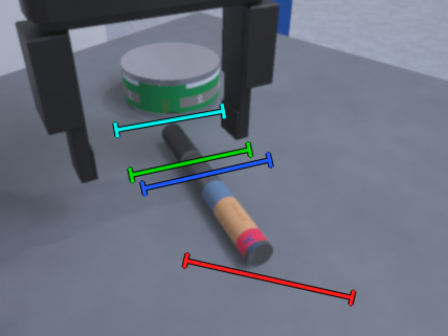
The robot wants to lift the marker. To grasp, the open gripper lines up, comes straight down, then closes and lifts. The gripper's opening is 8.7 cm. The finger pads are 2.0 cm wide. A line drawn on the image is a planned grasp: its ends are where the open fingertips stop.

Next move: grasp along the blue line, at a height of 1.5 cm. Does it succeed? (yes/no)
no
